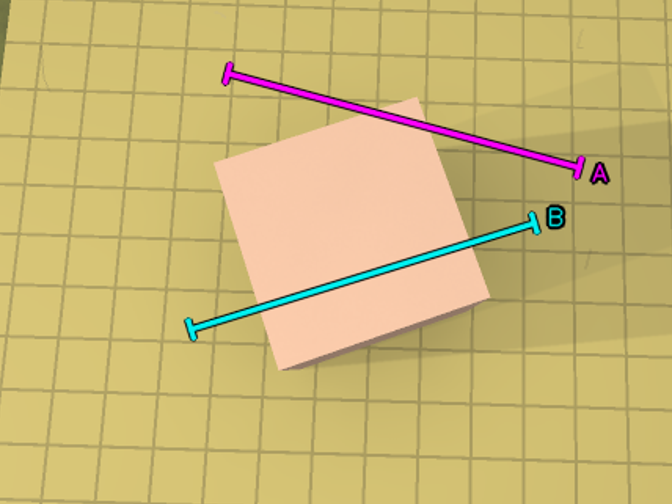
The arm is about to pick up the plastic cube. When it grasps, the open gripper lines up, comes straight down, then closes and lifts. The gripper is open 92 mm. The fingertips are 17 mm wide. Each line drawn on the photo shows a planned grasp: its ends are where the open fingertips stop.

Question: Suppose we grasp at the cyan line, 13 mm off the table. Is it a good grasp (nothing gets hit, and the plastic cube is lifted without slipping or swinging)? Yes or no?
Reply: Yes
